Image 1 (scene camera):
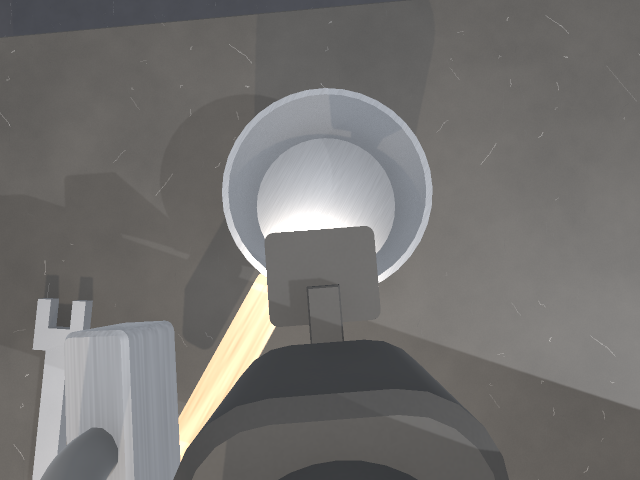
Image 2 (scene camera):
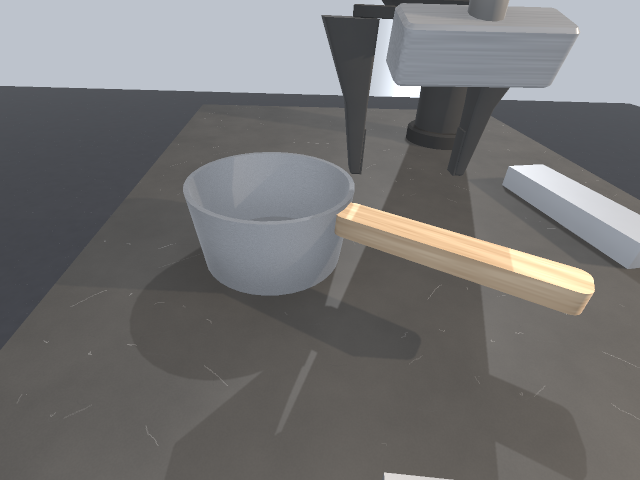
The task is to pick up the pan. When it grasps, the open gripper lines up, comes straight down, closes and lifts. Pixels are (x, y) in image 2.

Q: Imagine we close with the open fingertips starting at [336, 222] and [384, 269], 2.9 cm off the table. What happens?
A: A finger hits the pan on the way in.
